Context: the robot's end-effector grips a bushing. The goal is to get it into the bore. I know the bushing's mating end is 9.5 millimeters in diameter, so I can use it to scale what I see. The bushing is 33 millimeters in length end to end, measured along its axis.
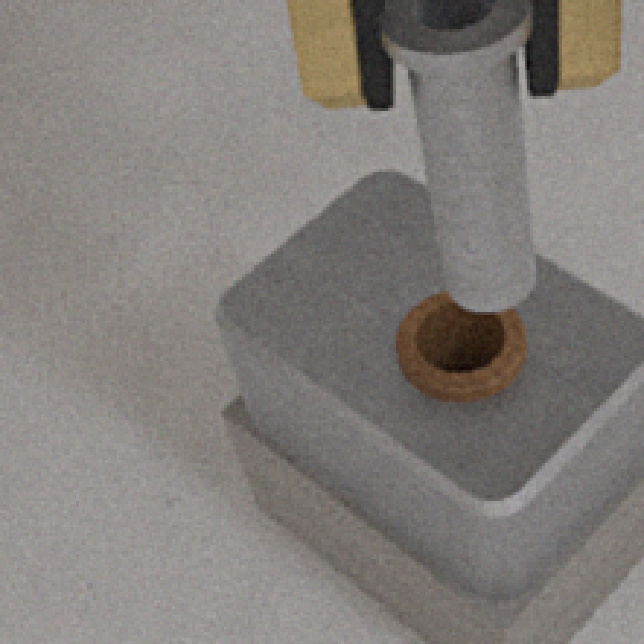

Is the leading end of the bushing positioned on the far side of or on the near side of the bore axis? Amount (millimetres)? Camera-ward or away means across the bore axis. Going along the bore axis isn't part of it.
near side, 13.2 mm

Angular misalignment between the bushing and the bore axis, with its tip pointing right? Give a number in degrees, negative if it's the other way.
3

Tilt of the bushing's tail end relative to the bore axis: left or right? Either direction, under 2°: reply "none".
left

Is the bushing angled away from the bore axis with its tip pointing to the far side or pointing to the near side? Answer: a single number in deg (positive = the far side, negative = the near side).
-2

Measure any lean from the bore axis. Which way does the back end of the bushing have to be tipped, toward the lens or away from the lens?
Toward the lens

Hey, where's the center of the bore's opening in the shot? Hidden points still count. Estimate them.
[460, 337]

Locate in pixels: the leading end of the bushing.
[491, 277]

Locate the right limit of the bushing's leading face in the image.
[536, 272]

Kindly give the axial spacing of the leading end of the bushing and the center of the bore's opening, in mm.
26.6 mm

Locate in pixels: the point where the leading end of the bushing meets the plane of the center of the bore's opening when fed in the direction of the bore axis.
[498, 421]
